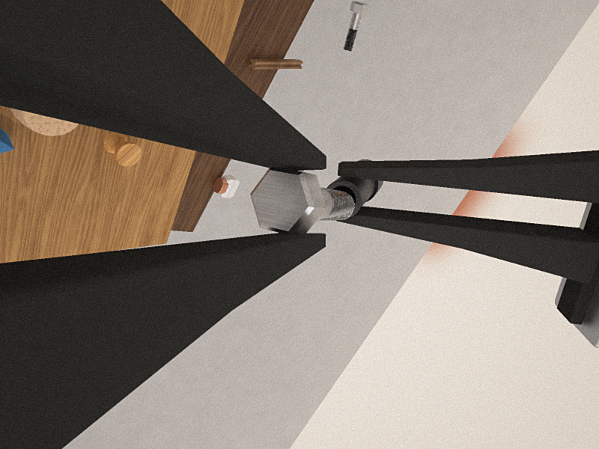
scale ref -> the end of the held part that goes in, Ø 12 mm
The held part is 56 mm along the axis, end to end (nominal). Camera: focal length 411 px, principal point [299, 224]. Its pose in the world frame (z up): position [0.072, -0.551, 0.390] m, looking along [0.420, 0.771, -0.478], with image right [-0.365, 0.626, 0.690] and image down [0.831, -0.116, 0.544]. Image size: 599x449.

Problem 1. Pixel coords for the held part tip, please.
[341, 205]
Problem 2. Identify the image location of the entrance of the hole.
[342, 199]
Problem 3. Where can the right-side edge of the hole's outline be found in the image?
[356, 200]
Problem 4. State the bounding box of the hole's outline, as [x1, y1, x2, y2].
[328, 185, 356, 213]
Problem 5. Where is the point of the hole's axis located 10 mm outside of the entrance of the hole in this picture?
[336, 205]
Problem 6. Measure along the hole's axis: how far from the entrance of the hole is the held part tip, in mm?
12.0 mm
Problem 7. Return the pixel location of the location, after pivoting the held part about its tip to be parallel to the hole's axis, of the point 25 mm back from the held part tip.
[323, 223]
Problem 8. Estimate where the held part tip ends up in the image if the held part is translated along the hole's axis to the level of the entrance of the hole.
[348, 198]
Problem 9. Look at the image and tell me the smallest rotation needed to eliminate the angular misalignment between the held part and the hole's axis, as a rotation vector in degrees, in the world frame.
[-11, 4, 12]
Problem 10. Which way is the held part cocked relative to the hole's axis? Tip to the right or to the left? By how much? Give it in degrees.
5 deg right
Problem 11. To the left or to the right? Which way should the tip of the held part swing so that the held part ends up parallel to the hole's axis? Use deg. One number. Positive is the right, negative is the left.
-5
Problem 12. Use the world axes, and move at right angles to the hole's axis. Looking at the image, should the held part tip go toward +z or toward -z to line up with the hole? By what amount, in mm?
2.2 mm -z
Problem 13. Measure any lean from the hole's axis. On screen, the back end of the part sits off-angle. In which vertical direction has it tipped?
Up
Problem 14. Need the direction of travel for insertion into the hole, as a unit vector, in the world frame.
[0.00, 0.94, -0.35]
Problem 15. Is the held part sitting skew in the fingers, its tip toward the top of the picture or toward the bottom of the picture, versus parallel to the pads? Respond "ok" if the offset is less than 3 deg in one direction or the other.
ok
